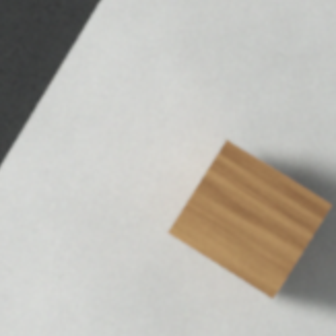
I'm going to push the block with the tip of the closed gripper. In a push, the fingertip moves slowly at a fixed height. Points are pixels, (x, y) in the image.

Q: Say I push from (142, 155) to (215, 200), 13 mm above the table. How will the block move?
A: It slides along with almost no turn.
